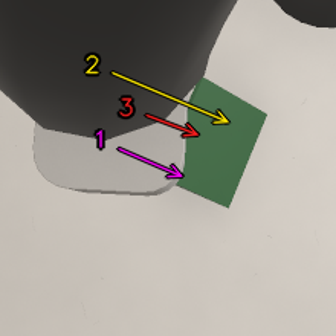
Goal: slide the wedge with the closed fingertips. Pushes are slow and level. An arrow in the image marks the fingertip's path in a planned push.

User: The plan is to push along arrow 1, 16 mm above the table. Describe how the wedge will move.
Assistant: It slides, and turns counterclockwise by about 25° (seen from above).
